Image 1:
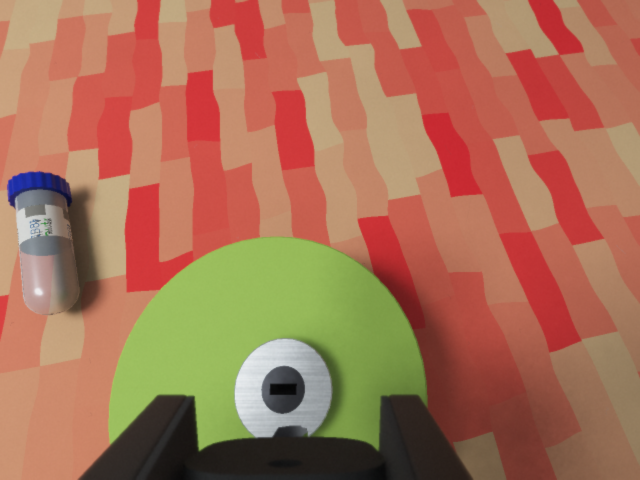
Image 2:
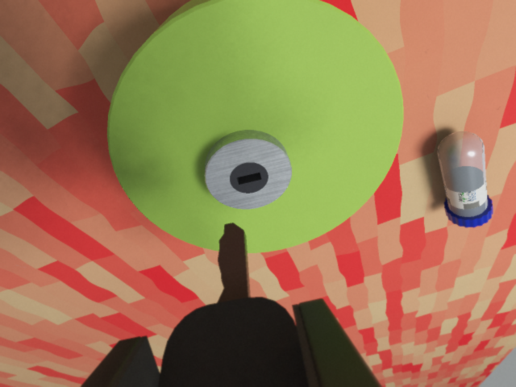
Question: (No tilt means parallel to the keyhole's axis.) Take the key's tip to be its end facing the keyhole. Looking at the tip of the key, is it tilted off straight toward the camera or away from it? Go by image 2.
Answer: Toward
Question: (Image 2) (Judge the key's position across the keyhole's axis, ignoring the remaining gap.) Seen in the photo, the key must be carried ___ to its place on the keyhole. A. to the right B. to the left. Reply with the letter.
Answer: A
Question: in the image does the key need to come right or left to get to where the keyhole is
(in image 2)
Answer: right
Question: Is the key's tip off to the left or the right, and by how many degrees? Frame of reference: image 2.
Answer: The right, 2°
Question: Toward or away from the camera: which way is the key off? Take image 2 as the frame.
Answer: Toward the camera
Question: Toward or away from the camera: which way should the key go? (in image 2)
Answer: Away from the camera
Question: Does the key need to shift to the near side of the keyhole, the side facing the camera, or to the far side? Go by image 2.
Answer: far
